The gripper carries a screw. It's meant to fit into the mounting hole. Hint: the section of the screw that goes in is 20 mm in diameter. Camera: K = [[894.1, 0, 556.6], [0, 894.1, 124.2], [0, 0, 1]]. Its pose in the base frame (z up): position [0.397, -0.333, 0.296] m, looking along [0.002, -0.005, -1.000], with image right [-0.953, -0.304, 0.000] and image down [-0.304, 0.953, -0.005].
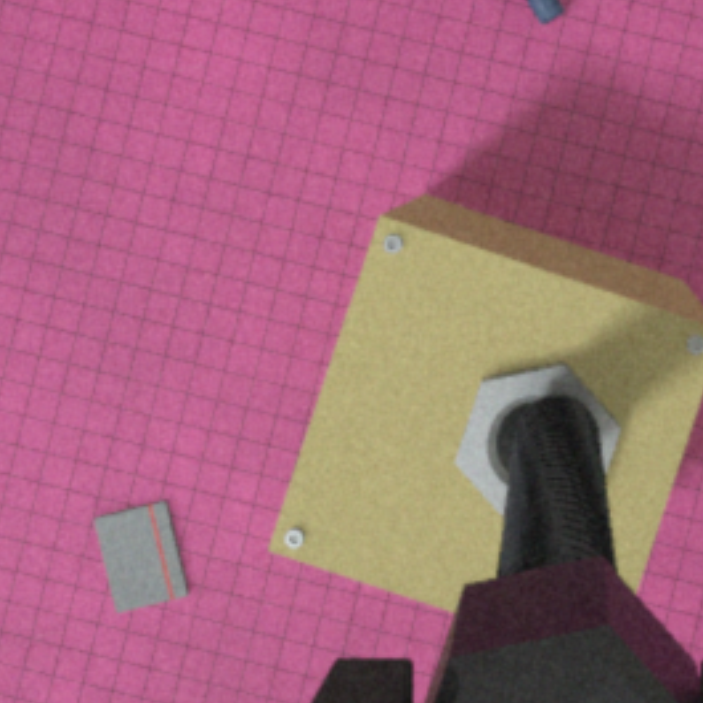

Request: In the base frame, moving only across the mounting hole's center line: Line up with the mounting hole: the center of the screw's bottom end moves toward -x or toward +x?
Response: +x
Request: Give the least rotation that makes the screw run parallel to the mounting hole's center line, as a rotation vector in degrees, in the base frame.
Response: [0, 0, 0]
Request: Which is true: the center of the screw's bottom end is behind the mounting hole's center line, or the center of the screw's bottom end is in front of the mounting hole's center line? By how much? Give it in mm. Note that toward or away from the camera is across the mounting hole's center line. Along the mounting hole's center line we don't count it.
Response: 6 mm in front
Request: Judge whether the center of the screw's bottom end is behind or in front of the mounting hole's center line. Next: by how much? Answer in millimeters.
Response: 6 mm in front
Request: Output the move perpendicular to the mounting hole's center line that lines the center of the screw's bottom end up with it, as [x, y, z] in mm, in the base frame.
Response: [2.9, 6.6, 0.0]
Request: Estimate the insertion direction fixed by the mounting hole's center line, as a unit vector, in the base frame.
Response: [0.00, 0.00, -1.00]
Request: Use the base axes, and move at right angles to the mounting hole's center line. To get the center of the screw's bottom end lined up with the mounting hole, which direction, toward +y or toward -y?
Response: +y
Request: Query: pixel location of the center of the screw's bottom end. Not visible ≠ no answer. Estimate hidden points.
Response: (557, 433)
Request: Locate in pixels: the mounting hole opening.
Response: (537, 445)
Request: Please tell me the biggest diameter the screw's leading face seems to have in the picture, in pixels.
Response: 77
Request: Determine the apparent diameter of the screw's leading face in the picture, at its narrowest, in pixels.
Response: 77
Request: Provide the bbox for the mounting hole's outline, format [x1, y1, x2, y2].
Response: [495, 403, 580, 488]
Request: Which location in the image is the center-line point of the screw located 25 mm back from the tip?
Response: (557, 475)
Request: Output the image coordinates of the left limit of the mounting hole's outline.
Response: (495, 444)
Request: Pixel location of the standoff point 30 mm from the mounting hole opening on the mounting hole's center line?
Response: (534, 496)
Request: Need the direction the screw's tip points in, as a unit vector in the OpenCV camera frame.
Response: [0.00, 0.01, 1.00]
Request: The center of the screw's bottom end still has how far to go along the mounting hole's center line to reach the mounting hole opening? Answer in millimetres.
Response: 7 mm
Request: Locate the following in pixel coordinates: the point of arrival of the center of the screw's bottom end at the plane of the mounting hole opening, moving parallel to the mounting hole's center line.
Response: (557, 423)
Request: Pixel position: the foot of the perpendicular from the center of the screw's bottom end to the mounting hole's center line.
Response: (536, 457)
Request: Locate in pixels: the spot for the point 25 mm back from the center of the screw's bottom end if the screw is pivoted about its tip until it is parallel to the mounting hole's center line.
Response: (557, 475)
